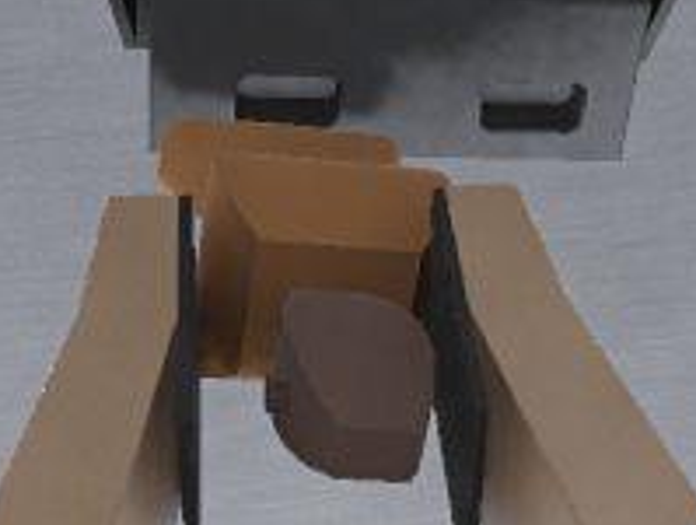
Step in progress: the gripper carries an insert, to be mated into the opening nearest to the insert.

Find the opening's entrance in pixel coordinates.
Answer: [288, 103]

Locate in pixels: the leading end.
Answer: [273, 143]

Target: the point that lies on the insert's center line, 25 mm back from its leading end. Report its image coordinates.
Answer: [305, 242]

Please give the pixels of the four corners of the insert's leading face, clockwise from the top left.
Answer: [235, 119], [317, 127], [310, 167], [228, 160]

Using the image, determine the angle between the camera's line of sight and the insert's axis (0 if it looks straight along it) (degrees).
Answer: 24

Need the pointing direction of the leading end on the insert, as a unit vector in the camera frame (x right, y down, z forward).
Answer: [-0.11, -0.36, 0.93]

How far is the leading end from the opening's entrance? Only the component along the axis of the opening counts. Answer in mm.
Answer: 8.9 mm

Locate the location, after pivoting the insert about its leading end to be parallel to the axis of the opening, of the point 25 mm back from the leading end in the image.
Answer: [282, 287]

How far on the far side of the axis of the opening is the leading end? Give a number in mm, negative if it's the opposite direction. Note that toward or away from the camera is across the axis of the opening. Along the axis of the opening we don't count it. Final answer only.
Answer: -0.6

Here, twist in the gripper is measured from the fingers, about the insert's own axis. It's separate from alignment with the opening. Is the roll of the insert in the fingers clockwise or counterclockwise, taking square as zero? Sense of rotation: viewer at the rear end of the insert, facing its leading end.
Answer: Clockwise

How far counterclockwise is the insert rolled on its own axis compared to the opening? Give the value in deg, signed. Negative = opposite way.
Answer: -7

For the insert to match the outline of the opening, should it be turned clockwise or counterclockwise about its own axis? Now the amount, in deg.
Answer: 7° counterclockwise

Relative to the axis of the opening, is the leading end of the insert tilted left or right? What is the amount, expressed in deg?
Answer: 6° left

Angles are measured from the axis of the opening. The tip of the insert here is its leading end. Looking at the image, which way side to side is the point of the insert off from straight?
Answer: Left

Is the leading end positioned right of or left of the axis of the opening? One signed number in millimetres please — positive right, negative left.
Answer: -2.1

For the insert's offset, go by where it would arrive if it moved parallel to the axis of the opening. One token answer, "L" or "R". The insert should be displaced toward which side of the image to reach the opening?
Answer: R

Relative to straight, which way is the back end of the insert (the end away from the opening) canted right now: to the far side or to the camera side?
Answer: Camera side

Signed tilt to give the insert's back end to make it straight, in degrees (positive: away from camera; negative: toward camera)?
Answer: +11°
